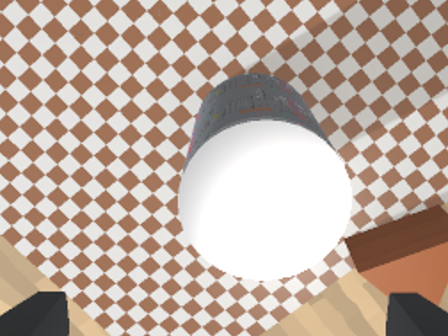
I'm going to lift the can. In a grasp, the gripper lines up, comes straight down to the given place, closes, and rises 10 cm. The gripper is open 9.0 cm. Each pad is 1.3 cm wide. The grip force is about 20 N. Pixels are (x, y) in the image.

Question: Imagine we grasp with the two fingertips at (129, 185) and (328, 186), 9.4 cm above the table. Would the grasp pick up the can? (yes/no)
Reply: no
